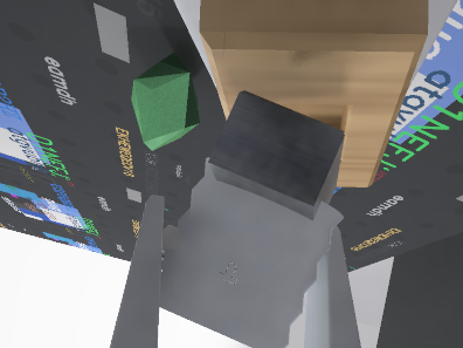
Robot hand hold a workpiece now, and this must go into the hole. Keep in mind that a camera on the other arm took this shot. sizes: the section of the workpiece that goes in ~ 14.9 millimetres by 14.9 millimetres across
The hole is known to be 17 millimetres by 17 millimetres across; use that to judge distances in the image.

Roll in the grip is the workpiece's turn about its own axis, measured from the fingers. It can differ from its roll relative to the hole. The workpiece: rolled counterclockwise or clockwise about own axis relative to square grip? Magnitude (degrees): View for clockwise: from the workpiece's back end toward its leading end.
22° counterclockwise
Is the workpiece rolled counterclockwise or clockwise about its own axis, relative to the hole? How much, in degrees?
0°
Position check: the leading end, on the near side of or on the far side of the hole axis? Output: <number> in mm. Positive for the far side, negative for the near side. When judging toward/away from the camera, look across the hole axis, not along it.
-14.0
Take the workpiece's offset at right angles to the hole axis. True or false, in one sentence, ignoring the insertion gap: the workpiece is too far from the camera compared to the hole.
False, it is not too far from the camera.
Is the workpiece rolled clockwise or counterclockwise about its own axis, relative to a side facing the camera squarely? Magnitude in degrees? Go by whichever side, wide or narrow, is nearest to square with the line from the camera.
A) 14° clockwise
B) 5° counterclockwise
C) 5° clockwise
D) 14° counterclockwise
D
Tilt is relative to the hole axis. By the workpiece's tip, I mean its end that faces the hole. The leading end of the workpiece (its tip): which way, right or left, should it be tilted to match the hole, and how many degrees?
Left, 22°
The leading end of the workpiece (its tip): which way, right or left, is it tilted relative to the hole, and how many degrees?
Right, 22°
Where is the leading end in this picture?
(295, 140)
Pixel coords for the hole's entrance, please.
(297, 136)
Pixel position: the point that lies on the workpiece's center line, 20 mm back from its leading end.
(240, 264)
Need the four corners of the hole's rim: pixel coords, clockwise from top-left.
(244, 105), (349, 106), (340, 160), (256, 159)
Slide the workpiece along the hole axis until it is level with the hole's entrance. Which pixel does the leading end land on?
(297, 82)
